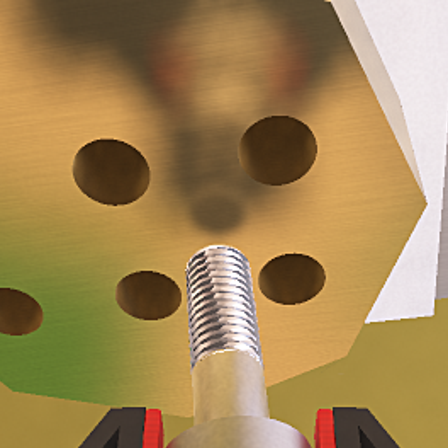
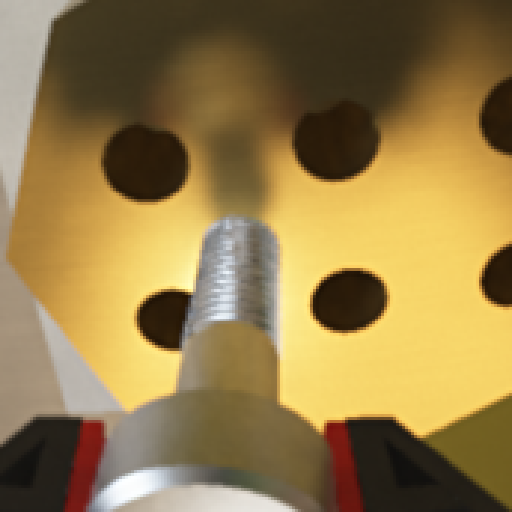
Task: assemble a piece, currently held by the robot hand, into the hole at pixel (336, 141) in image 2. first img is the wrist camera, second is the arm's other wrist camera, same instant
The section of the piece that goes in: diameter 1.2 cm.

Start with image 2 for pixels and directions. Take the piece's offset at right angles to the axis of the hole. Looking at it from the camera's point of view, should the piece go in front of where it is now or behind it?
front

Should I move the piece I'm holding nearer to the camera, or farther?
I should move it nearer.

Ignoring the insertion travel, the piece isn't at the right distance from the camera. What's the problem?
It's too far from the camera.

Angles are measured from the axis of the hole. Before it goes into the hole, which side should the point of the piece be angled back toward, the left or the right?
It should be angled back toward the left.

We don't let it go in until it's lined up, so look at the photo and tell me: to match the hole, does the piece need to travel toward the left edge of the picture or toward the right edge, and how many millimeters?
Toward the right edge, 16.3 mm

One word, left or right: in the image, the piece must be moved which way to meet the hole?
right
